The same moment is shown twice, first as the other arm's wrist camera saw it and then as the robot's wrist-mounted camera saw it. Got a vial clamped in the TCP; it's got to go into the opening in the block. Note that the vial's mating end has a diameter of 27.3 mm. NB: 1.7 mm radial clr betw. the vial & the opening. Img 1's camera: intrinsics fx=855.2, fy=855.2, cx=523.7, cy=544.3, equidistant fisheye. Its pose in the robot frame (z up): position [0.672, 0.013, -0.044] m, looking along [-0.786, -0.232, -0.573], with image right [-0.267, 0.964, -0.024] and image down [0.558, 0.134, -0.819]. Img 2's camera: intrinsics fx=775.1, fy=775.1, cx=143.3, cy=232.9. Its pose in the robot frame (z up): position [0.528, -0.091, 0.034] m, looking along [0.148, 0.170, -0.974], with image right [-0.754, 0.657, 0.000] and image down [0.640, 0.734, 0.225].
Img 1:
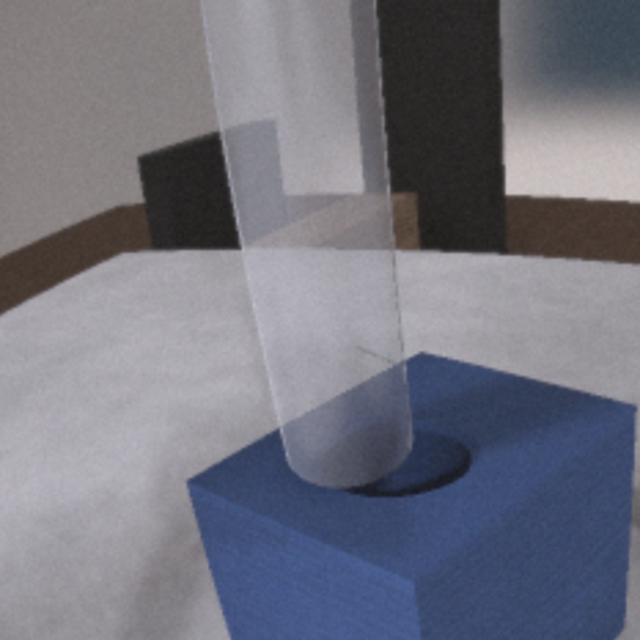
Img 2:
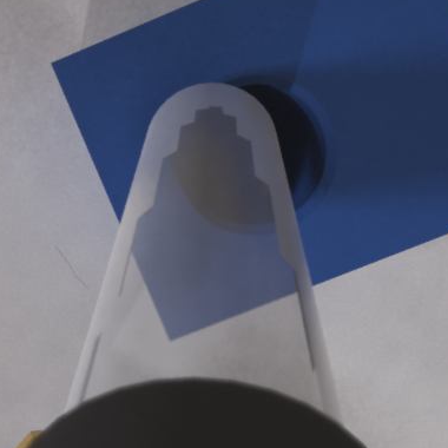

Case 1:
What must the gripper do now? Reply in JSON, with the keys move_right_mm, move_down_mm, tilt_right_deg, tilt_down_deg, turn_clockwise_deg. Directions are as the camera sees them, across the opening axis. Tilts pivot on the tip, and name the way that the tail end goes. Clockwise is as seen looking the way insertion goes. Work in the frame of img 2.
{"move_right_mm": 10.3, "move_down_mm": 2.8, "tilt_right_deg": 5, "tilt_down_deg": -11, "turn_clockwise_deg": 0}
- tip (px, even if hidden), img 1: [349, 447]
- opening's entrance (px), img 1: [400, 455]
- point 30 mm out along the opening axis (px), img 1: [386, 325]
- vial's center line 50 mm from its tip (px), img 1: [316, 235]
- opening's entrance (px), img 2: [257, 157]
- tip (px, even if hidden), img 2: [211, 146]
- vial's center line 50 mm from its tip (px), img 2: [208, 245]
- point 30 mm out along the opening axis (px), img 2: [281, 179]
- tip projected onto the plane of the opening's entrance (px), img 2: [209, 144]
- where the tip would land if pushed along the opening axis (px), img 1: [352, 464]
